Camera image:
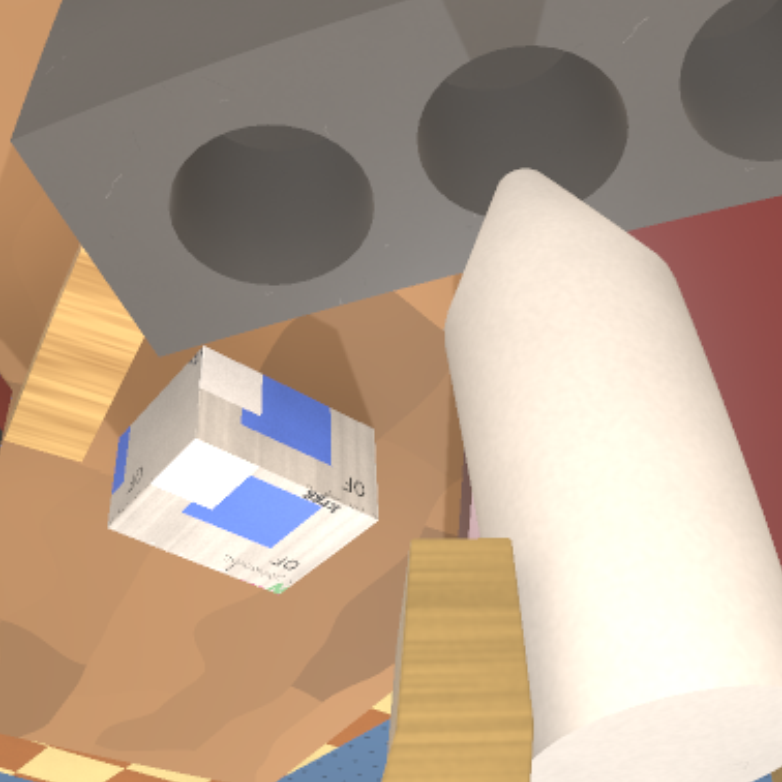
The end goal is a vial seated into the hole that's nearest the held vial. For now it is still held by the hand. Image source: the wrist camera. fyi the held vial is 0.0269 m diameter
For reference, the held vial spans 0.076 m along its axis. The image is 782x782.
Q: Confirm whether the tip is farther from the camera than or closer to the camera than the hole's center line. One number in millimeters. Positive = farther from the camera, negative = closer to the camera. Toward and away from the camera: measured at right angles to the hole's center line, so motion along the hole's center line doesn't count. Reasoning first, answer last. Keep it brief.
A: Tip at (522, 189), hole at (523, 137)
Gap along the axis ≈ 8.4 mm
Pushed straight in, it lands at (513, 151)
Its miss has a component of 11.8 px farther from the camera
Scale that way ≈ 6.14 px/mm
Offset = 11.8 / 6.14 = 1.9 mm
Answer: +1.9

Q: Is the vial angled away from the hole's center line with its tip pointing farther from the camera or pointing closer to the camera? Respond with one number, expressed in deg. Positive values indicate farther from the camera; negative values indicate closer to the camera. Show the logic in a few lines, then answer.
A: Tip at (522, 189)
50 mm back along its center line: (616, 513)
If it were straight, that would be at (590, 511)
The difference has a component of 8.1 px farther from the camera
At about 5.95 px/mm, that's 8.1 / 5.95 = 1.4 mm
Its rear end leans asin(1.4 / 50) = 2° that way, so its tip points closer to the camera
Answer: -2

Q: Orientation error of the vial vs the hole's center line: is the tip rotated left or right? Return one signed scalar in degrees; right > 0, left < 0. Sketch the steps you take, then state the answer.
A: Tip at (522, 189)
50 mm back along its center line: (616, 513)
If it were straight, that would be at (590, 511)
The difference has a component of 24.9 px right
At about 10.32 px/mm, that's 24.9 / 10.32 = 2.4 mm
Its rear end leans asin(2.4 / 50) = 3° that way, so its tip points left
Answer: -3
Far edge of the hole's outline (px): (542, 216)
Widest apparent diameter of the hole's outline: 212 px
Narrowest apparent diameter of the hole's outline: 172 px
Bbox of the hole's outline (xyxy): [417, 46, 628, 219]
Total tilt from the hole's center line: 3°
